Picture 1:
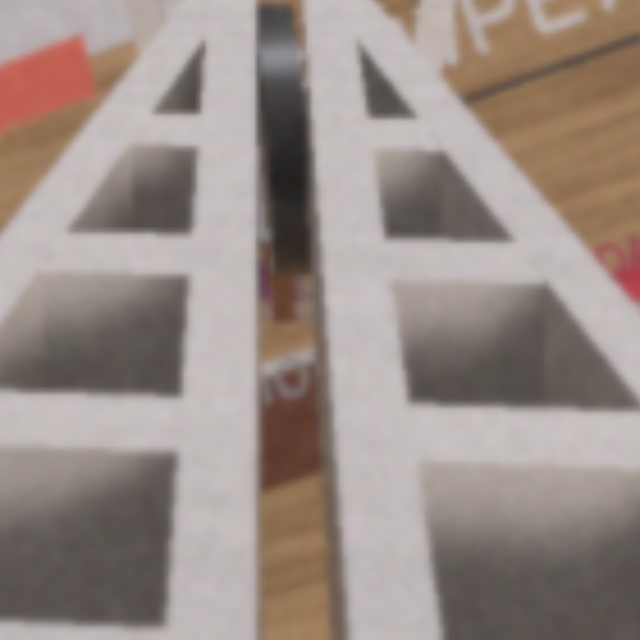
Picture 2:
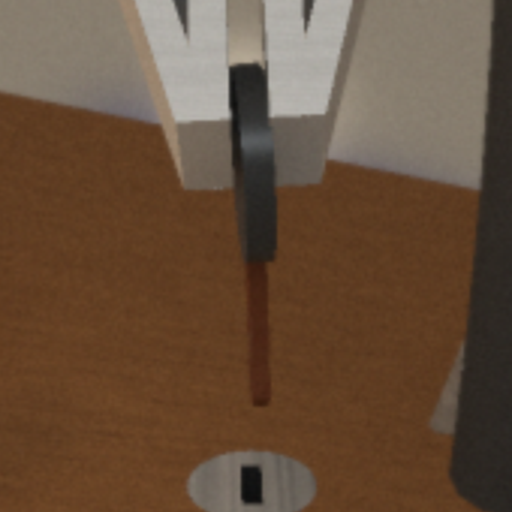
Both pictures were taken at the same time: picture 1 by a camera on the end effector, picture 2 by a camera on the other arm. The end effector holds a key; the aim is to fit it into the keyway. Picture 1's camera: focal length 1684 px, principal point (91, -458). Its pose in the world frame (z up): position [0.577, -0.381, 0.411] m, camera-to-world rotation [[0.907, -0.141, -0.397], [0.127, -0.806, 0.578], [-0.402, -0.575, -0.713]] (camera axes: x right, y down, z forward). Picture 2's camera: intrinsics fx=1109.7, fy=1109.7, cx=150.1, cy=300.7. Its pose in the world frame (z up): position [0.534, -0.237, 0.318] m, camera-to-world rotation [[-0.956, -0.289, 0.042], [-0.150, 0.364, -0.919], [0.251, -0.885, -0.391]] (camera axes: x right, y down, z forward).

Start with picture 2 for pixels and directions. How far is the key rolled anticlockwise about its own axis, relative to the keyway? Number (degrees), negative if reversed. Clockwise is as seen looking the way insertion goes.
4
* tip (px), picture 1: (282, 310)
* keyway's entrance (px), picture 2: (251, 484)
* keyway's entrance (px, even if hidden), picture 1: (293, 174)
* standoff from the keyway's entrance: 3.0 mm
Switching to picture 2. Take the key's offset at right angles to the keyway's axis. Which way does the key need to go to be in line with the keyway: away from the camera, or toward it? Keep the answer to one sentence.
It needs to go toward the camera.
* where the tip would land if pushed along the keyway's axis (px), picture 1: (283, 319)
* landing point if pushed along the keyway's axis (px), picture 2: (260, 423)
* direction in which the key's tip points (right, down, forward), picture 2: [0.08, 0.83, 0.55]
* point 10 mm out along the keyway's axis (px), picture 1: (291, 136)
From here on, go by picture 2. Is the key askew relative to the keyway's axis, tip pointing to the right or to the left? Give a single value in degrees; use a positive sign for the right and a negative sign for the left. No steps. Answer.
1
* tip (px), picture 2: (259, 400)
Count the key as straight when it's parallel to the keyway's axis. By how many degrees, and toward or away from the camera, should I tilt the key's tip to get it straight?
10 degrees, toward the camera.
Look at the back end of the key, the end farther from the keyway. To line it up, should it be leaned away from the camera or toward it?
Away
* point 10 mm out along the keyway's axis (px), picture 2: (250, 398)
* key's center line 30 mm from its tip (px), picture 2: (251, 157)
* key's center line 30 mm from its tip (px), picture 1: (281, 131)
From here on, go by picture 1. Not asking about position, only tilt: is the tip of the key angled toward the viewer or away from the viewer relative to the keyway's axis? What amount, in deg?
toward, 10°
